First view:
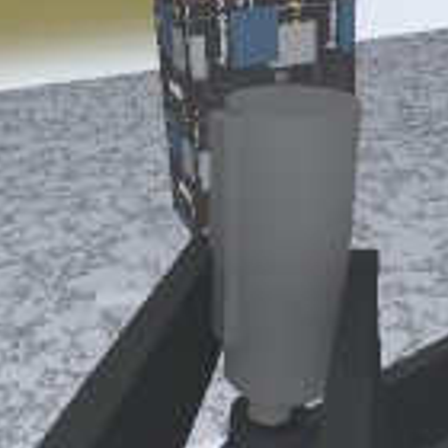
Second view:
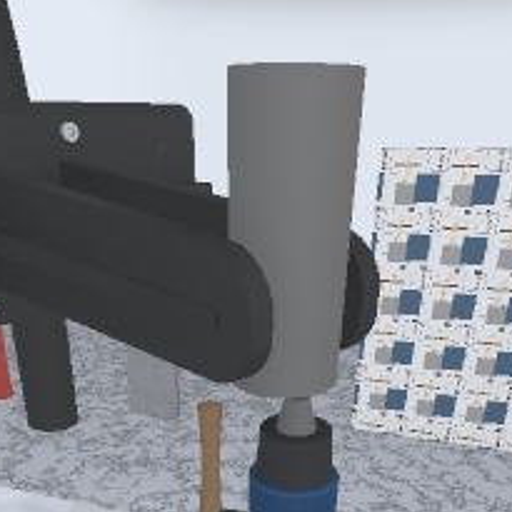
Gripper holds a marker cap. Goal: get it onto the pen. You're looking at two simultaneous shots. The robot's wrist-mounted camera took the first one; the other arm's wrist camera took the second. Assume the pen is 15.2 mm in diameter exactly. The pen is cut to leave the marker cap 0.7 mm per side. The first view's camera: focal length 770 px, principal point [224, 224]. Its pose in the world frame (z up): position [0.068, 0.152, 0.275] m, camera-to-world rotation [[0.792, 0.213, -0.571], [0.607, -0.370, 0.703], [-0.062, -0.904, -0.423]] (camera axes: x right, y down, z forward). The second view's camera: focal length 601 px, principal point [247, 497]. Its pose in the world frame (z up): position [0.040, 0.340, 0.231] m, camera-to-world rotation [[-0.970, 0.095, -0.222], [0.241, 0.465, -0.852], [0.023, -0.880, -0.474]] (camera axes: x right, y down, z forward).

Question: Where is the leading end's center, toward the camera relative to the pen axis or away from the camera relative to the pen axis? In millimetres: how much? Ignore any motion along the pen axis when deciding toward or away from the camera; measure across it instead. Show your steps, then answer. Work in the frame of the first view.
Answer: The first view: leading end at [281, 371], pen at [270, 380]
The second view: leading end at [282, 377], pen at [297, 395]
Let g be the gap along the axis, d the offset away from the first view's camera, and s the offset to the right in the first view
s ≈ 1.9 mm
In the first view it looks 1.5 mm out along the axis: 0.82 g + 0.57 d - 0.01 s = 1.5
In the second view it looks 3.1 mm out along the axis: 0.93 g - 0.23 d - 0.3 s = 3.1
Solving: g = 3.4 mm, d = -2.2 mm
Final answer: toward, 2.2 mm
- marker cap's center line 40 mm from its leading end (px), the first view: [291, 139]
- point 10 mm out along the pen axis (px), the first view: [271, 330]
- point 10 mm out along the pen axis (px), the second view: [300, 342]
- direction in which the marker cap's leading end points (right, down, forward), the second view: [-0.01, 0.84, 0.54]
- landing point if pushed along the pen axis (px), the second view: [282, 395]
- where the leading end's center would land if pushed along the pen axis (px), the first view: [281, 388]
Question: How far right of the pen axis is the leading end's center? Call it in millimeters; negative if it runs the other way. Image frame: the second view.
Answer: -2.9
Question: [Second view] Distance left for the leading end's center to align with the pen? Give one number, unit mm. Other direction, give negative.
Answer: -2.9
